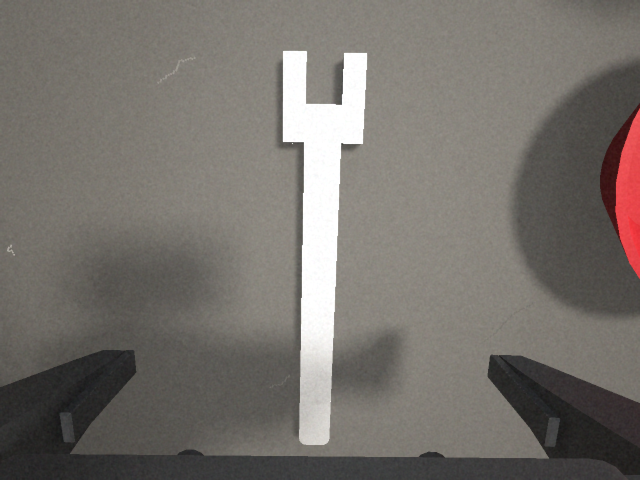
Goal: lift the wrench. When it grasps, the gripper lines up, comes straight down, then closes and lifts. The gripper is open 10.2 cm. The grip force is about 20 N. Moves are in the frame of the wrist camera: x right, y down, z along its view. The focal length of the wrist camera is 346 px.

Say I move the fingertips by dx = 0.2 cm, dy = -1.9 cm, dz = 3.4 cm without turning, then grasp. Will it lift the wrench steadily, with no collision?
No.
